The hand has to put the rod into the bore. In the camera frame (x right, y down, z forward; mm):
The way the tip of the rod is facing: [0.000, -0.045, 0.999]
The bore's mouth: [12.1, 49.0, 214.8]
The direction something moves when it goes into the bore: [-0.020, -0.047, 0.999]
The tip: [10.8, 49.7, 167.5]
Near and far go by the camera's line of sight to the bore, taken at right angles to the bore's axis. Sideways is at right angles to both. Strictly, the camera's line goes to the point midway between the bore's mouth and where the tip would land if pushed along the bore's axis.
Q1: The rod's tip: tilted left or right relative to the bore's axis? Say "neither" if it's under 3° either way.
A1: neither

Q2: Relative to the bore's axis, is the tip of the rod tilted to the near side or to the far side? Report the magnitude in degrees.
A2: 0°

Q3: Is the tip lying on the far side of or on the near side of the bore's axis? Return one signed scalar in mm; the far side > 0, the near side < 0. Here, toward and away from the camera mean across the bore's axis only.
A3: -2

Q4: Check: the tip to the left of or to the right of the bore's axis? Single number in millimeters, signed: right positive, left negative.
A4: -2
